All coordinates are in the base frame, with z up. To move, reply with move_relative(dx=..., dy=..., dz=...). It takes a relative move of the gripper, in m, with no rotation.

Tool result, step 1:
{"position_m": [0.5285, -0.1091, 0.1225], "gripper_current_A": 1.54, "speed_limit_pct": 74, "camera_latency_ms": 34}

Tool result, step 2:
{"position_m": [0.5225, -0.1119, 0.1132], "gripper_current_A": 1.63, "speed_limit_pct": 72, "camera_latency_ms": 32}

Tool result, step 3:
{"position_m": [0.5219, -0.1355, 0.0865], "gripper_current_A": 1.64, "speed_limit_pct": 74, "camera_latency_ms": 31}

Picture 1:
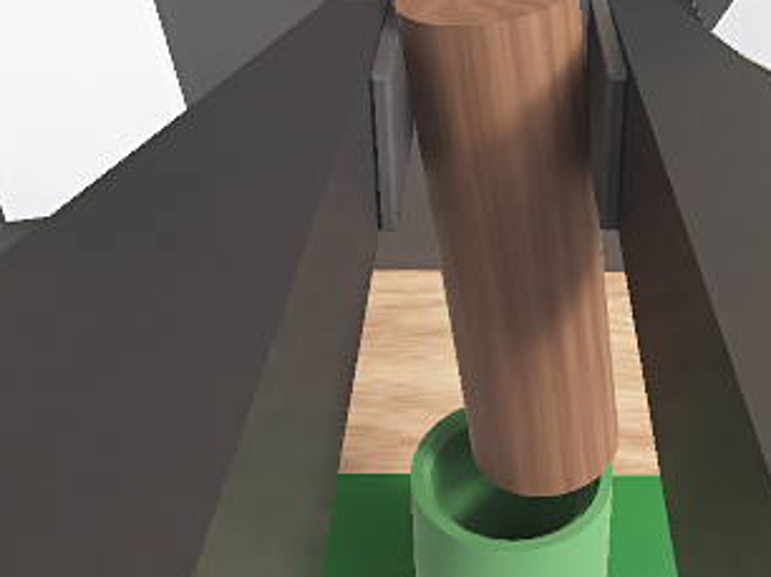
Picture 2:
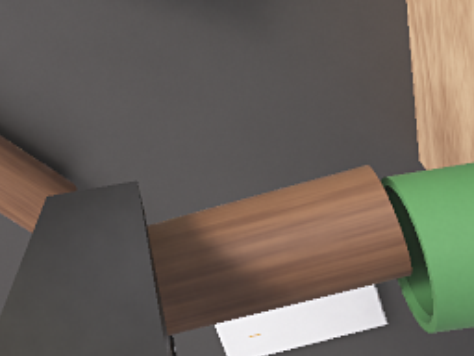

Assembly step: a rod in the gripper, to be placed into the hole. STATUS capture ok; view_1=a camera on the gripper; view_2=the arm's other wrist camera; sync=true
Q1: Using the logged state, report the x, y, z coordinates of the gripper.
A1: [0.5219, -0.1355, 0.0865]
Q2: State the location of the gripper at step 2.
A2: [0.5225, -0.1119, 0.1132]
